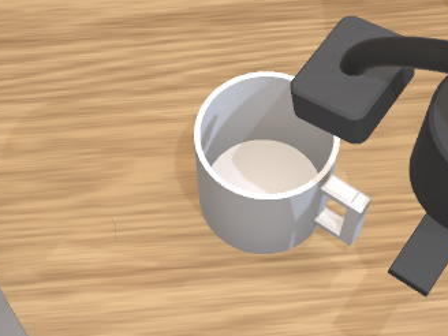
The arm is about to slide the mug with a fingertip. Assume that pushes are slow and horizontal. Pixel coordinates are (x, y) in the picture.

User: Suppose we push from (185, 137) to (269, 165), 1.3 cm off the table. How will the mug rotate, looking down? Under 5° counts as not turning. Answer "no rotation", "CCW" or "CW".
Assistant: CW
